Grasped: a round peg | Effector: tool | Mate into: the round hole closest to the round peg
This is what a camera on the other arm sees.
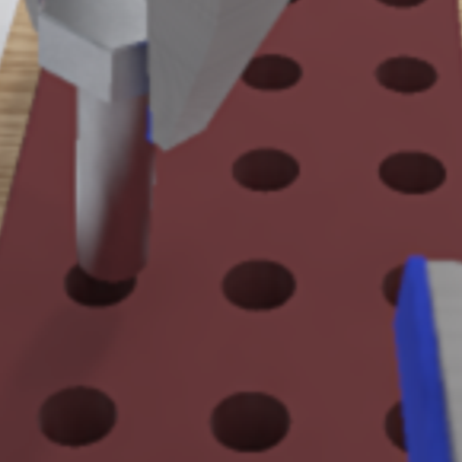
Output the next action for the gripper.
Tilt the round peg's tail end 5 deg to the left and 9 deg away from the viewer, pivoting on its leading end. Shift the round peg 3 mm to the left. Then slide it straight in.
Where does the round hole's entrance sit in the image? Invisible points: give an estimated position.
(100, 281)
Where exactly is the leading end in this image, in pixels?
(112, 258)
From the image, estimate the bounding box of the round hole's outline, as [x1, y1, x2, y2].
[63, 256, 137, 307]
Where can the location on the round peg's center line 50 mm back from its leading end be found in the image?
(119, 61)
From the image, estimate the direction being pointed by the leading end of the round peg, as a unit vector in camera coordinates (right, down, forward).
[-0.05, 0.65, 0.76]
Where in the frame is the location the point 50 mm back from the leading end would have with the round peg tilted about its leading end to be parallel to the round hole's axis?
(89, 34)
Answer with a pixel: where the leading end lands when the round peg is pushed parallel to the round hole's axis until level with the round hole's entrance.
(114, 278)
